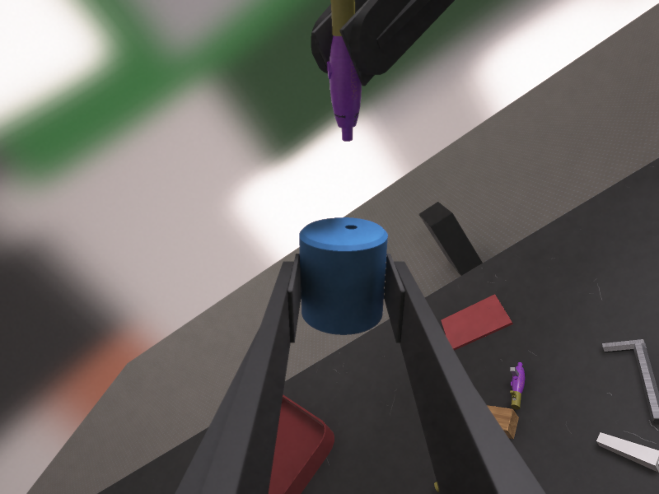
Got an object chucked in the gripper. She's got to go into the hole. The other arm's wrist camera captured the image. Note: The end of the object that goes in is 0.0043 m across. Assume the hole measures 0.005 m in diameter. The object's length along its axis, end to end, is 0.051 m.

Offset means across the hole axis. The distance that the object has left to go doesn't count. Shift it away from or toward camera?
Toward
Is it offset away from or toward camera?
Away
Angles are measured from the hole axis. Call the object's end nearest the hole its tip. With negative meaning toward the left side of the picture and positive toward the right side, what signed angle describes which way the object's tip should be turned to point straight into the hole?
-3°
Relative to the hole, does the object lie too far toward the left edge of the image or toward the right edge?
It lies too far toward the left edge.
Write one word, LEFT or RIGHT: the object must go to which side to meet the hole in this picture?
RIGHT
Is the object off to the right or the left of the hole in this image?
The left
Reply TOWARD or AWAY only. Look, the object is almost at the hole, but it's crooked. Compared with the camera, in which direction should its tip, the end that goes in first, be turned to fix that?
TOWARD
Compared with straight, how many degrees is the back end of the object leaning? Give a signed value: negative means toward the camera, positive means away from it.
-16°
